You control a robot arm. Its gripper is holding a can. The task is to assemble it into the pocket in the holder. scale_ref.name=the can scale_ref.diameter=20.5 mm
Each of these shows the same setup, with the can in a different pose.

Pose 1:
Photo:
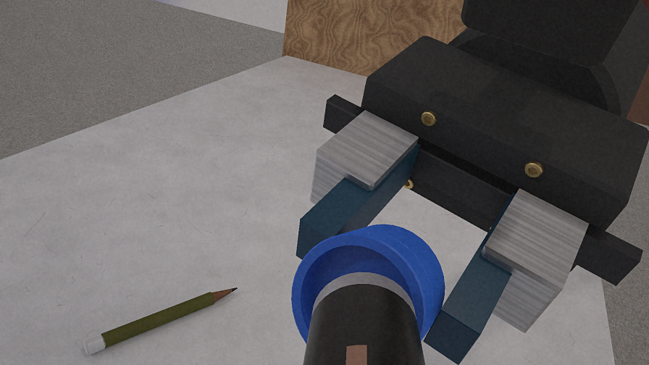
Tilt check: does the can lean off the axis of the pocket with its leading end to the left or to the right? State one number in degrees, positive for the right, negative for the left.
-18.2
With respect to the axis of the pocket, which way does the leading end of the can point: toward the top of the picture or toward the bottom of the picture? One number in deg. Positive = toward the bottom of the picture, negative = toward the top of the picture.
-17.5
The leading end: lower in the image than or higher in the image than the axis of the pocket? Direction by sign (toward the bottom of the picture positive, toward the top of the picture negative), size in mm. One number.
0.1
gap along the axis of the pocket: 4.4 mm

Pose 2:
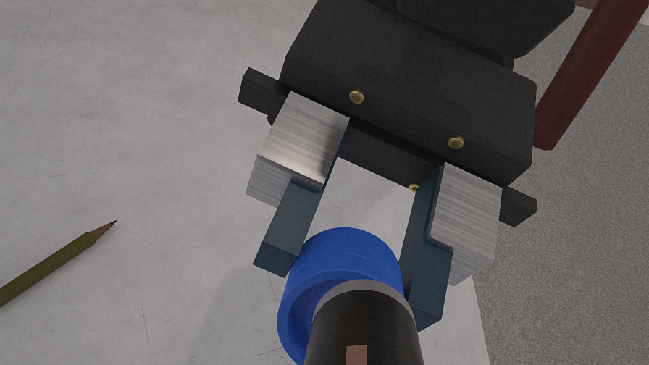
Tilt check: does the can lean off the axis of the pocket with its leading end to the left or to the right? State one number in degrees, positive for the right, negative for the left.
0.1
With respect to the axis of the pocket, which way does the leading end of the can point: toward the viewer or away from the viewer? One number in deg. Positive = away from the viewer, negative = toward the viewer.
3.5
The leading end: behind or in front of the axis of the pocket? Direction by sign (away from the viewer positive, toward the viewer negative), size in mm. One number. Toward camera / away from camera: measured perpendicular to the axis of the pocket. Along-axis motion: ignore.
-9.3
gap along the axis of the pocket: 10.4 mm

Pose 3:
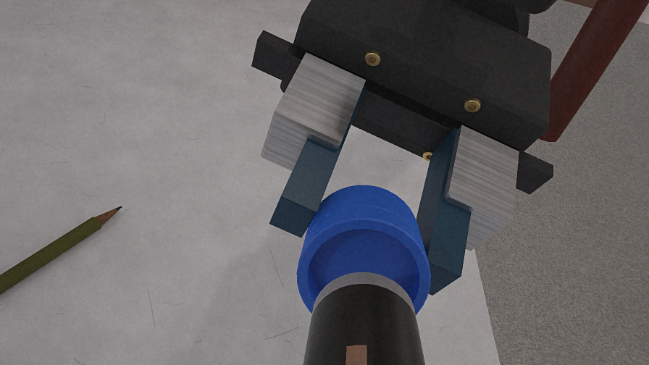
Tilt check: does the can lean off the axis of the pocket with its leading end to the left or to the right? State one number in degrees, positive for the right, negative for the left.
0.0
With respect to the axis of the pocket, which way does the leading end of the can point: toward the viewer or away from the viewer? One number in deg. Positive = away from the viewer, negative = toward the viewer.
0.0
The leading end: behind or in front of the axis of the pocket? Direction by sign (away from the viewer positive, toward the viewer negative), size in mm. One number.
0.0
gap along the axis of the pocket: 12.9 mm

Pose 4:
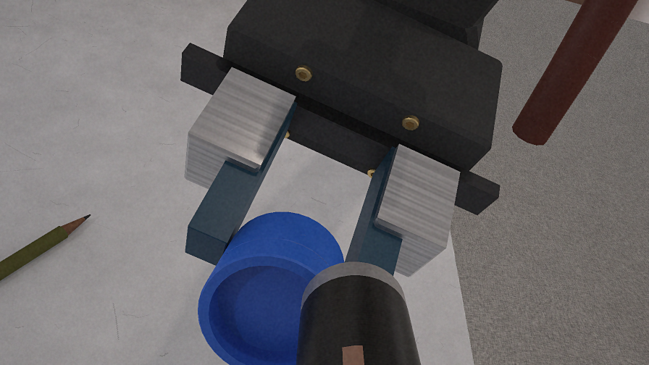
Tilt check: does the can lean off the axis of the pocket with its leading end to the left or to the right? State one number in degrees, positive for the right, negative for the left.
-4.4
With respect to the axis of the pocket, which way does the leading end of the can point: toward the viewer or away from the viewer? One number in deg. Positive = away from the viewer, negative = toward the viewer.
-4.6
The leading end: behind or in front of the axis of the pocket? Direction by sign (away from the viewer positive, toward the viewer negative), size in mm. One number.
-9.4
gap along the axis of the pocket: 1.4 mm
